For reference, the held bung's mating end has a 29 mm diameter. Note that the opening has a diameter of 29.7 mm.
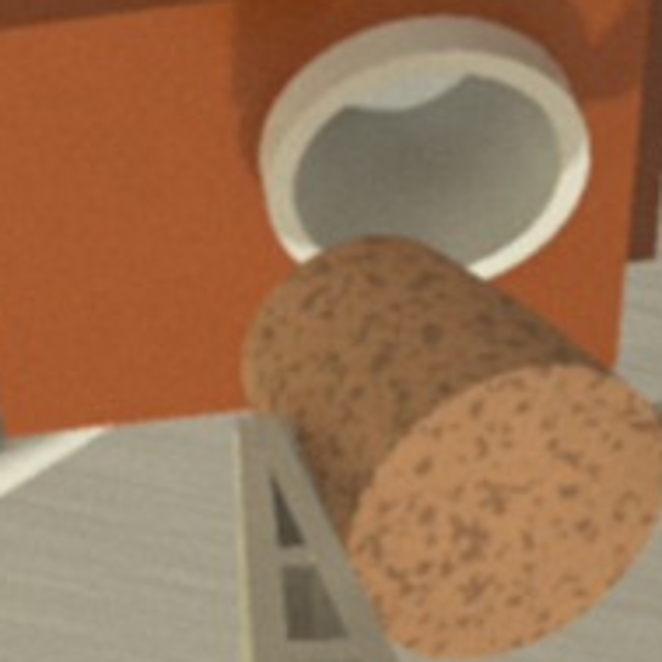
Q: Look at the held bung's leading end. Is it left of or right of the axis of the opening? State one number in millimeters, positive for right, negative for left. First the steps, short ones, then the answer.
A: Leading end at [356, 344], opening at [426, 180]
Gap along the axis ≈ 26.1 mm
Pushed straight in, it lands at [317, 177]
Its miss has a component of 104.8 px left
Scale that way ≈ 9.24 px/mm
Offset = 104.8 / 9.24 = 11.3 mm
=> -11.3

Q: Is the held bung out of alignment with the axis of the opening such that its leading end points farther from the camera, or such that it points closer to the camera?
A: Farther

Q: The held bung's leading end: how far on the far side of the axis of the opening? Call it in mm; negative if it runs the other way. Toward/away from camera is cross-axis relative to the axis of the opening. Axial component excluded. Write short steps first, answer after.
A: Leading end at [356, 344], opening at [426, 180]
Gap along the axis ≈ 26.1 mm
Pushed straight in, it lands at [317, 177]
Its miss has a component of 29.6 px closer to the camera
Scale that way ≈ 6.75 px/mm
Offset = 29.6 / 6.75 = 4.4 mm
=> -4.4

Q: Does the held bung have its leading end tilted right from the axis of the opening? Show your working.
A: Leading end at [356, 344]
30 mm back along its center line: [506, 513]
If it were straight, that would be at [411, 581]
The difference has a component of 109.7 px right
At about 11.6 px/mm, that's 109.7 / 11.6 = 9.5 mm
Its back end leans asin(9.5 / 30) = 18° that way, so its leading end points left
=> No

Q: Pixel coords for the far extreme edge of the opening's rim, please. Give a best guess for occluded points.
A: [449, 272]

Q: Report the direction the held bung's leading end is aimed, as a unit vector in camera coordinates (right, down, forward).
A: [-0.26, -0.44, 0.86]

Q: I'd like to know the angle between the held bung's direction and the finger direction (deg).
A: 14

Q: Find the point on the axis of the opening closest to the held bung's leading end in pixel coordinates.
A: [476, 346]
